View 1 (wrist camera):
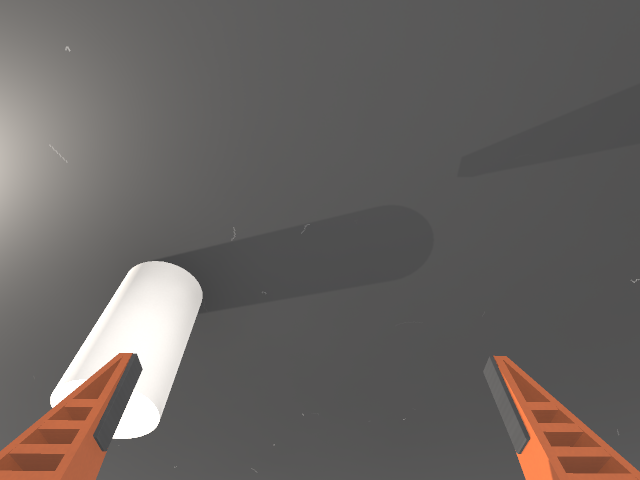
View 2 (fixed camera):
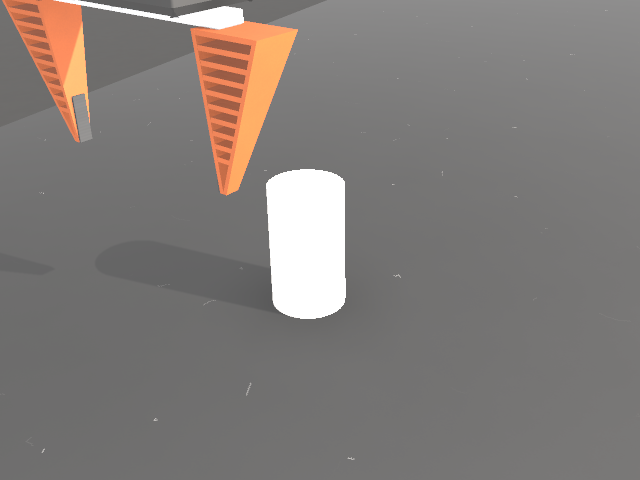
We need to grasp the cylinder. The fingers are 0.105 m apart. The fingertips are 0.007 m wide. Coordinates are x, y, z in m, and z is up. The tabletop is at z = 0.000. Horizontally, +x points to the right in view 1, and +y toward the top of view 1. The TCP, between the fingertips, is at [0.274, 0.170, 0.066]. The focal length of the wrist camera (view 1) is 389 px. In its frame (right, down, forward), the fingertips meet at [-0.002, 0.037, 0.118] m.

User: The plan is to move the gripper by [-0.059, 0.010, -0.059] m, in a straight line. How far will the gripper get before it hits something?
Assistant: All the way
